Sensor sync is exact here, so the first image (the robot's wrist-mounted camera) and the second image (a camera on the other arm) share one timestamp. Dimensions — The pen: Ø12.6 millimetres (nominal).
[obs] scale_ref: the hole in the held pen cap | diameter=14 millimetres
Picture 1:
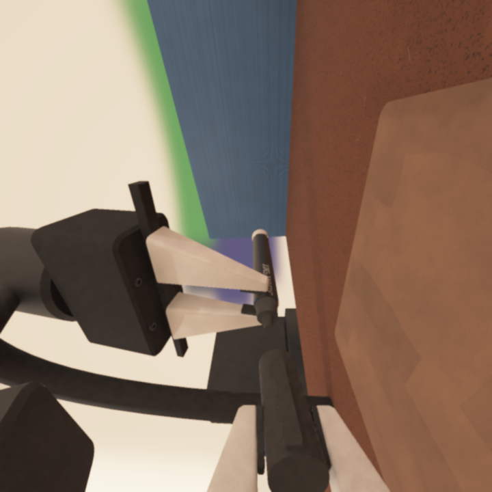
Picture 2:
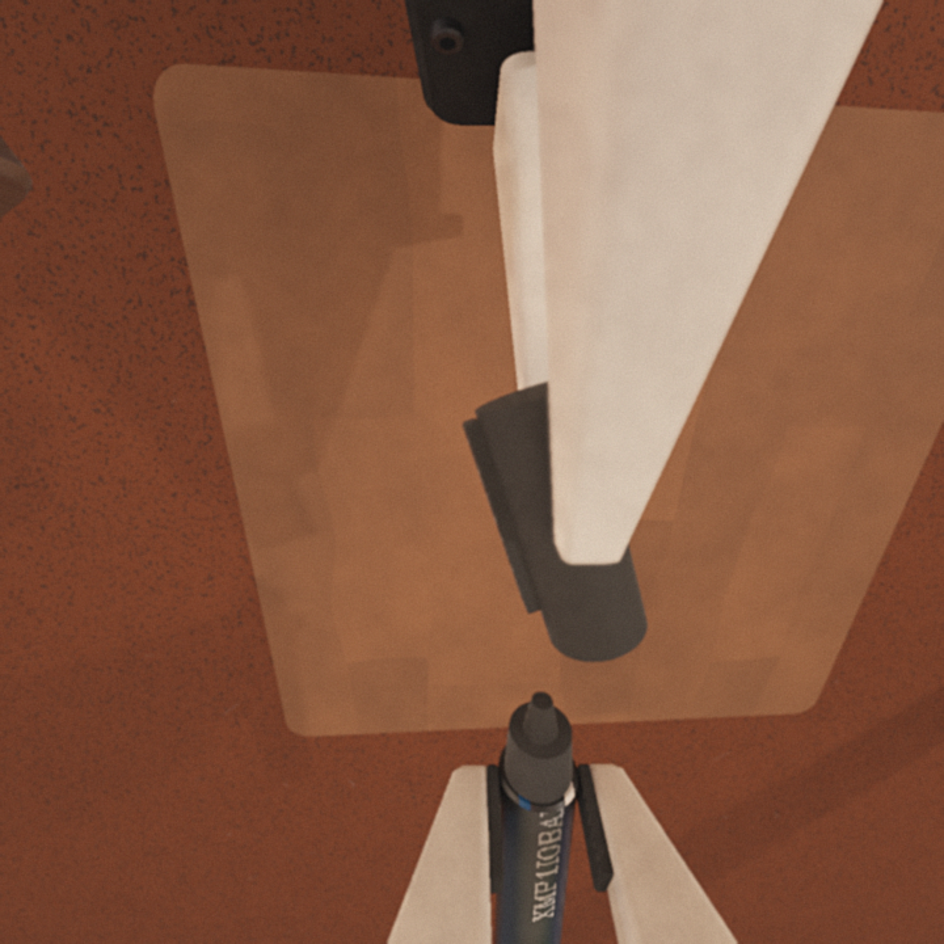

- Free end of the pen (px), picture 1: (268, 327)
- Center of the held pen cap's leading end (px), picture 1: (276, 364)
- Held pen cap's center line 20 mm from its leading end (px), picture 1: (284, 404)
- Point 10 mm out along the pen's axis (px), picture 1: (270, 345)
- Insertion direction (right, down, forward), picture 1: [0.01, -0.48, 0.88]
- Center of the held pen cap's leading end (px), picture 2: (596, 625)
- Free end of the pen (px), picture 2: (542, 700)
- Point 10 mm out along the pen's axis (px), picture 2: (545, 653)
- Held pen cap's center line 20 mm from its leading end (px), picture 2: (567, 524)
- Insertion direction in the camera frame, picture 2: [0.00, 0.95, 0.31]
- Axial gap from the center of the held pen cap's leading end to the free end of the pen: 13 mm
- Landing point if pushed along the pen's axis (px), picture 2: (589, 685)
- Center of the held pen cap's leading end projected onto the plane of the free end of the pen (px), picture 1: (273, 340)

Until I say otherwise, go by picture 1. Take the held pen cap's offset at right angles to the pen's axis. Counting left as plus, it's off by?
-2 mm

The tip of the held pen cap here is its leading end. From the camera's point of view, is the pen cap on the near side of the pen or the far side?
The far side.

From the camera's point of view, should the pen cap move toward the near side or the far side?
Toward the near side.

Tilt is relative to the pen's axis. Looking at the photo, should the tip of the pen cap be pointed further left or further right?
It should be pointed further right.

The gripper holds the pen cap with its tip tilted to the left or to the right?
The tip is tilted to the left.

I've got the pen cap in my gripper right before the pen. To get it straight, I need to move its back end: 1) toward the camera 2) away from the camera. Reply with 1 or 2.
2

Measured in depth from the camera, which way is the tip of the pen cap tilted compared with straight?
Away from the camera

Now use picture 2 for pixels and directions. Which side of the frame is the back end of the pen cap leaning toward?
Left

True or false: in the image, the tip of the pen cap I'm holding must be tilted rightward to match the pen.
False
